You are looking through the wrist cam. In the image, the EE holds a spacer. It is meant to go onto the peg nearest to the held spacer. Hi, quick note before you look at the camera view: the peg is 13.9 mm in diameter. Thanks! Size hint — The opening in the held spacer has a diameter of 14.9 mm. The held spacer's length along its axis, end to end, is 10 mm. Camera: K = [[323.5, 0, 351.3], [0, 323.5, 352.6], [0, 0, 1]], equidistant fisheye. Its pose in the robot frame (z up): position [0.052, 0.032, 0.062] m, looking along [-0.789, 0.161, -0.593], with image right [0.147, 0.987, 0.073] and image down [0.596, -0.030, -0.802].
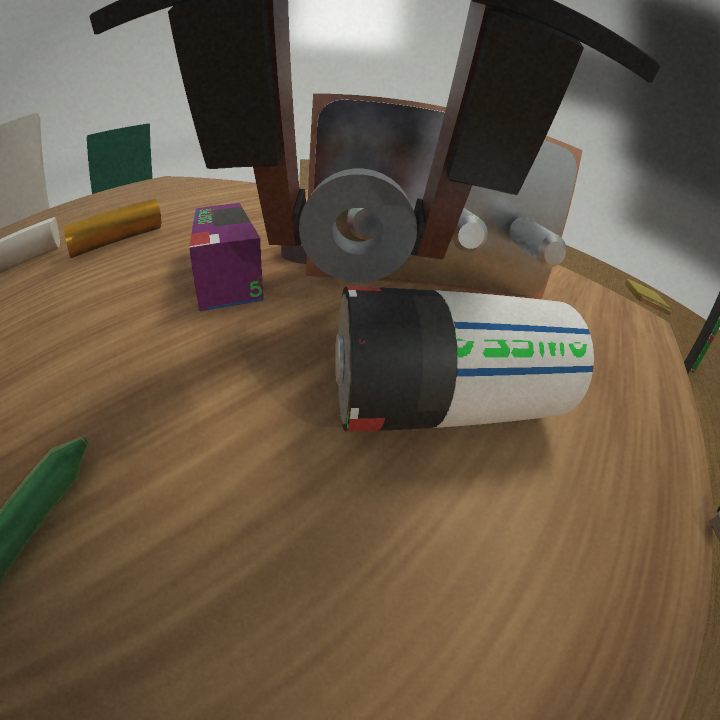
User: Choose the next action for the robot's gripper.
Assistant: Tilt the spacer's back end 6 degrees up in the image, pivoting on its leading end. Move the spacer 3.0 mm right and 1.7 mm down in the image. Then slide it straight on.

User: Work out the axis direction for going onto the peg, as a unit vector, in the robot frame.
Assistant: [-0.99, 0.16, 0.00]

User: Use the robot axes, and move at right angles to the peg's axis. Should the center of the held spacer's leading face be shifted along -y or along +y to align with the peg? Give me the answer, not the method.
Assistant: +y

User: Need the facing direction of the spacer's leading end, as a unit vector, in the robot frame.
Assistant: [-0.98, 0.18, 0.10]
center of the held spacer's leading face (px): x=358, y=220
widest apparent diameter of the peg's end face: 29 px
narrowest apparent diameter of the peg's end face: 28 px
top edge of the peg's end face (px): x=367, y=208
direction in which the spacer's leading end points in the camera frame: [0.05, -0.67, 0.74]
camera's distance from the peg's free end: 11.2 cm
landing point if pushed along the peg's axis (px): x=358, y=217
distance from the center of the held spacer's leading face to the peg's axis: 3.5 mm
